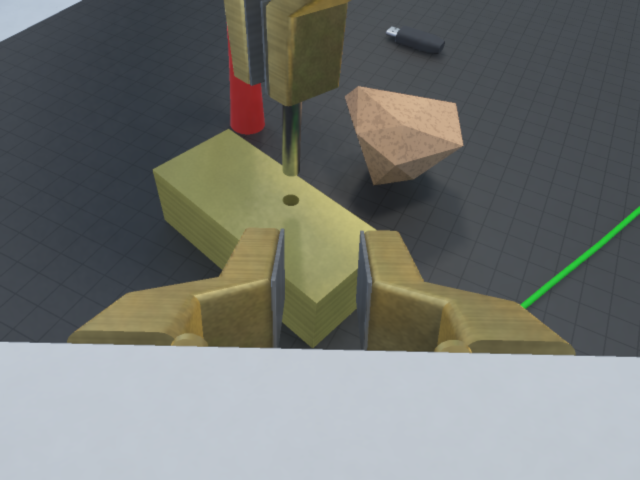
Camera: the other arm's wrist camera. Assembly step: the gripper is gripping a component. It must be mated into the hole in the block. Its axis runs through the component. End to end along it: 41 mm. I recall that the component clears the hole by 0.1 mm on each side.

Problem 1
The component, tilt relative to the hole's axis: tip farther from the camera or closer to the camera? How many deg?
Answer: 0.0°
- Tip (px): (291, 170)
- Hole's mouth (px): (290, 200)
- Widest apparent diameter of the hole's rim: 17 px
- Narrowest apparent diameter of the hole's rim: 12 px
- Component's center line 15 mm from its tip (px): (291, 131)
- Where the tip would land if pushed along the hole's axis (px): (290, 200)
